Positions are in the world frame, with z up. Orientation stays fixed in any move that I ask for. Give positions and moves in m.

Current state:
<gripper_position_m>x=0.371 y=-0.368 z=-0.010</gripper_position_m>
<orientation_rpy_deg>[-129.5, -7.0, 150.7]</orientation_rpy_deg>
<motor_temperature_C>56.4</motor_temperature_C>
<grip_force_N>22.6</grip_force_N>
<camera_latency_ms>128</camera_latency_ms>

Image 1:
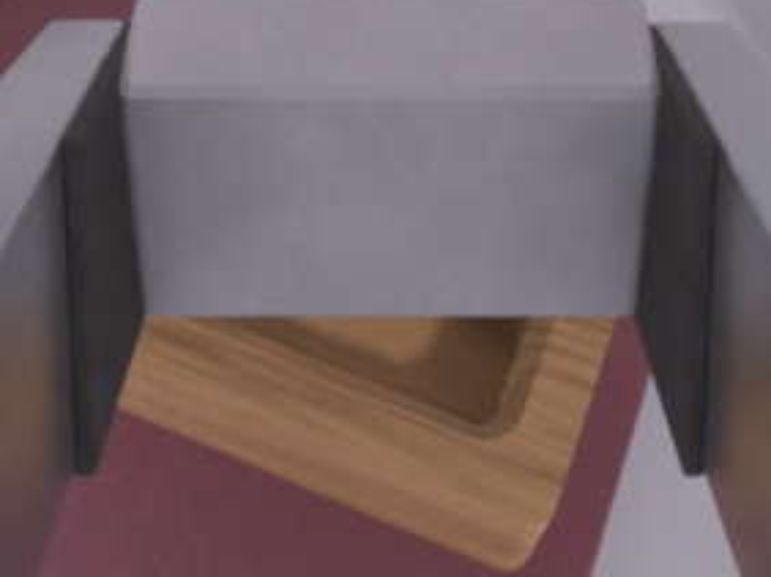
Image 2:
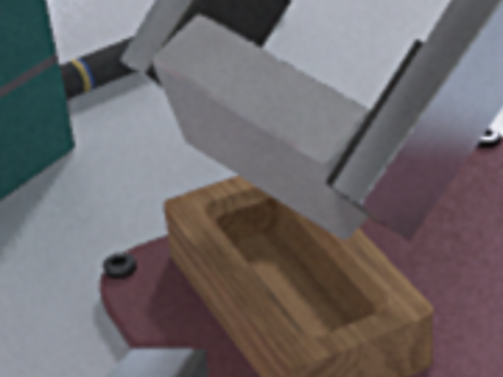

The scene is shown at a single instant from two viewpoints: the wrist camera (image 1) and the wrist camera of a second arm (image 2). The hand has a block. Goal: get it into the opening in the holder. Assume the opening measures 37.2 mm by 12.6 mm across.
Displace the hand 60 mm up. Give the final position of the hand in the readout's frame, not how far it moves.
x=0.371 y=-0.368 z=0.050
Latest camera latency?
128 ms
